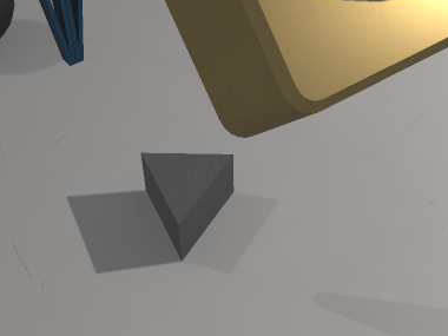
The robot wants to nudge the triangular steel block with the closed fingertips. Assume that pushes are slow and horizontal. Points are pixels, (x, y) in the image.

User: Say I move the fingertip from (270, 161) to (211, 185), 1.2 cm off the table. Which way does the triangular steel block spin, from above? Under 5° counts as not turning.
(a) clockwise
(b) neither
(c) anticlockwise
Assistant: b
